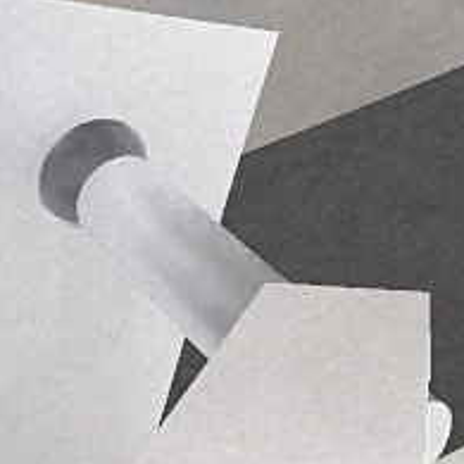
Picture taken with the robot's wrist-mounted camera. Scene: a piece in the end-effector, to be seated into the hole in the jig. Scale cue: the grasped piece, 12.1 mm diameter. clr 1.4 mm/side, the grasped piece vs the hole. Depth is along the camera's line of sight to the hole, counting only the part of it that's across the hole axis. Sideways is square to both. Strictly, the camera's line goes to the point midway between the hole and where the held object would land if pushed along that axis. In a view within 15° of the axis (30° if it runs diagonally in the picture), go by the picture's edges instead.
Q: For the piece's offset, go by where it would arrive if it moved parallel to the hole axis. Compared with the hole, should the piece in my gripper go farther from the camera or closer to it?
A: It should go closer to the camera.

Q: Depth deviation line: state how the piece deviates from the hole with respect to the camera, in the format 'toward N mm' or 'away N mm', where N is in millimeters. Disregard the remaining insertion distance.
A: away 1.5 mm

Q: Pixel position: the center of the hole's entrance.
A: [93, 174]

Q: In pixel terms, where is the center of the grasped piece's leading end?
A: [119, 198]

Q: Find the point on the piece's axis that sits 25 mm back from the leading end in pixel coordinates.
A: [230, 303]

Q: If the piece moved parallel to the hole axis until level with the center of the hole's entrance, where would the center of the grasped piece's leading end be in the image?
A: [100, 179]
